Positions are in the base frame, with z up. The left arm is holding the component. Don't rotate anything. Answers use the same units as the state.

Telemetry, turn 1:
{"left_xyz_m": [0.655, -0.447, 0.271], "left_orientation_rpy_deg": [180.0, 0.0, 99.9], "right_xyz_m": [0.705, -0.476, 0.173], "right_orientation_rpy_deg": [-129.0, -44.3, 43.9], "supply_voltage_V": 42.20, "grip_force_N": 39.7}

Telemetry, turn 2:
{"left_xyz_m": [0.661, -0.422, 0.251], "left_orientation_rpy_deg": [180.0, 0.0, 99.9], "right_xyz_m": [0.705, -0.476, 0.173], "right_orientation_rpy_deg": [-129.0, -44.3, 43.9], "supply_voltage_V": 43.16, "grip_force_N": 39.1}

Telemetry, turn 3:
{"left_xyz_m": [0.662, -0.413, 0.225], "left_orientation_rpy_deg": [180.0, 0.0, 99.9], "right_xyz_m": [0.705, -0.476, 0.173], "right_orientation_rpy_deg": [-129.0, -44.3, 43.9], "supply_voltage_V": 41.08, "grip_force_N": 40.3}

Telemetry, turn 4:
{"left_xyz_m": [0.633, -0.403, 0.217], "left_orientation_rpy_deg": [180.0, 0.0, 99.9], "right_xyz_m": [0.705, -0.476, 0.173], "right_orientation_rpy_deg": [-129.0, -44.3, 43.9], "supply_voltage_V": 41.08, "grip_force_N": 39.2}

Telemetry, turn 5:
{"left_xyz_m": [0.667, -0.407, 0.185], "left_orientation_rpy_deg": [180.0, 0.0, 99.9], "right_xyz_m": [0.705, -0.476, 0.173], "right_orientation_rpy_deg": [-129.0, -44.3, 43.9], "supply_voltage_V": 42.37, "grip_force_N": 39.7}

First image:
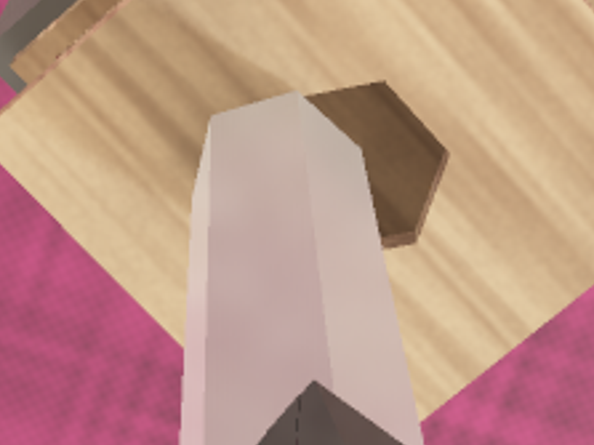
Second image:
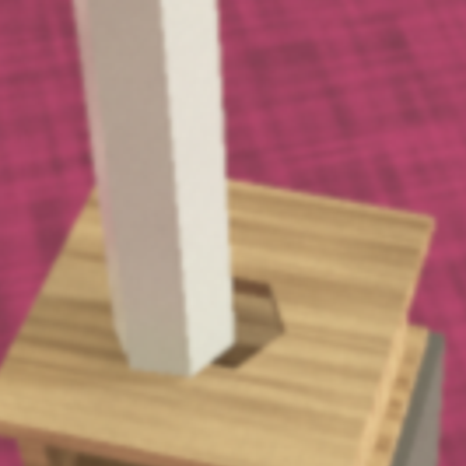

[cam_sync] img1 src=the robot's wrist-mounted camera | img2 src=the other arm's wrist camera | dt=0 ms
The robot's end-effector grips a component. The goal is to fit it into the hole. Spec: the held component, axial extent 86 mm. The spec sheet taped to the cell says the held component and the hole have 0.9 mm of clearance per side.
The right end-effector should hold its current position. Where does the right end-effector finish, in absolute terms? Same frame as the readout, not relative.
[0.705, -0.476, 0.173]
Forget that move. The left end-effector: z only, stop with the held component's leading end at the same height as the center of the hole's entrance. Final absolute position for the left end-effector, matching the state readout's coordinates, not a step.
[0.667, -0.407, 0.185]
